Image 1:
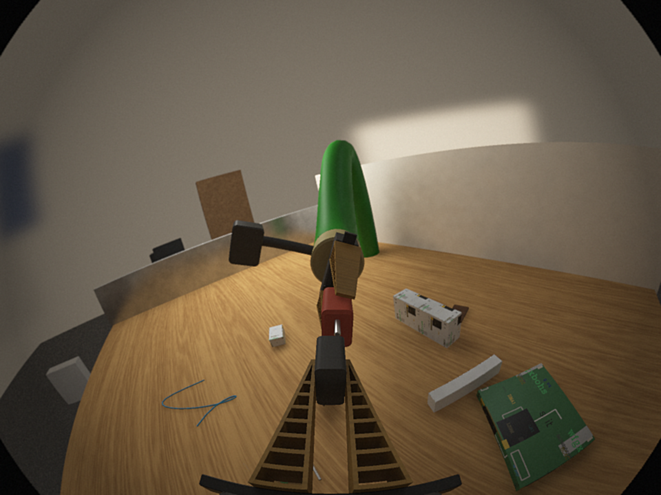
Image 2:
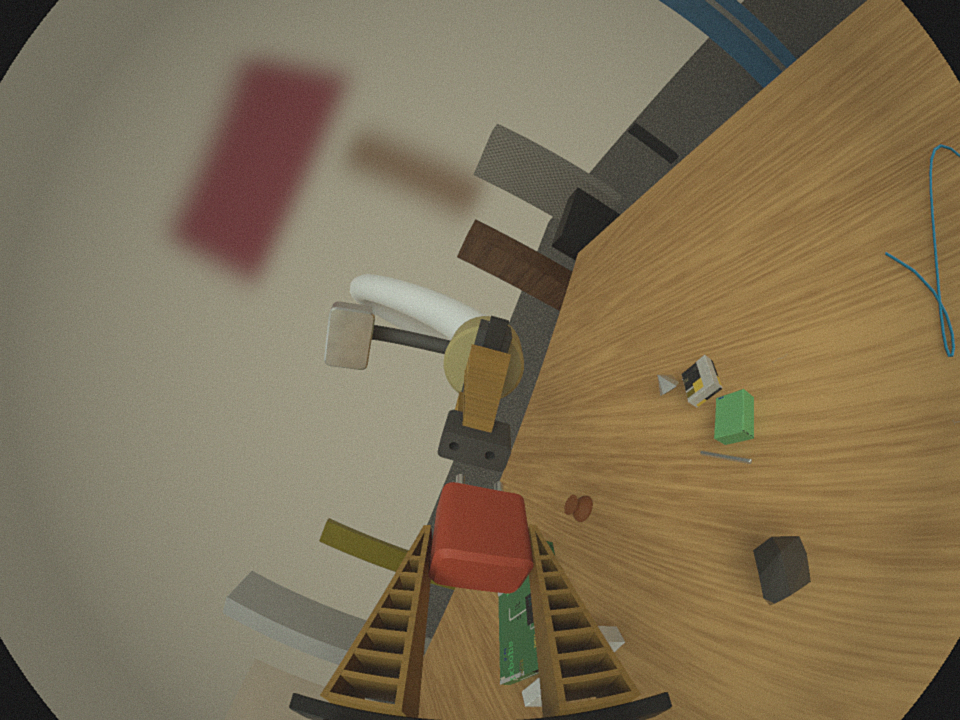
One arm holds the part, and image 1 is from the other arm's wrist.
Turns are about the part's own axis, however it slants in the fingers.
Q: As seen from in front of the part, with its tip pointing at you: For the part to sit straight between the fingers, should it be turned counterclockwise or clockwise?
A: clockwise
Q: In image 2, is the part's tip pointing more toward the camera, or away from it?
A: away
